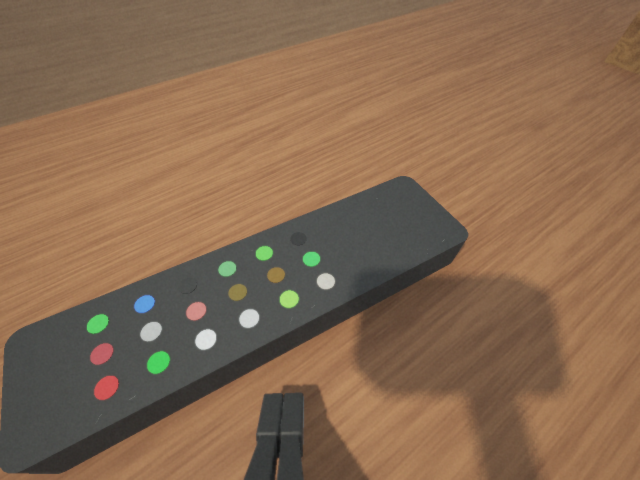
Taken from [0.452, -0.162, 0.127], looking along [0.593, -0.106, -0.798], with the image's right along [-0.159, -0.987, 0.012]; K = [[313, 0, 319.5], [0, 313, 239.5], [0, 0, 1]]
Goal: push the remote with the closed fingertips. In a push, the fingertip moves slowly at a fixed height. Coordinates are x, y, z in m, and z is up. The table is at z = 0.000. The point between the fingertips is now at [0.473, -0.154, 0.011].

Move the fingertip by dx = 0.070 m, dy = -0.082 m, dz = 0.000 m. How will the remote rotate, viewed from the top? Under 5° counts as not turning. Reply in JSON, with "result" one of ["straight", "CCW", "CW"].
{"result": "CCW"}

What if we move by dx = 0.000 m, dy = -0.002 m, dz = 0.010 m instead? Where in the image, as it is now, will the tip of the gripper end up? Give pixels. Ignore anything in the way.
[287, 397]

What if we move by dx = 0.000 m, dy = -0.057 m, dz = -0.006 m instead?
[440, 379]

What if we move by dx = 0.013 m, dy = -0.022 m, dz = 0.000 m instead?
[342, 354]
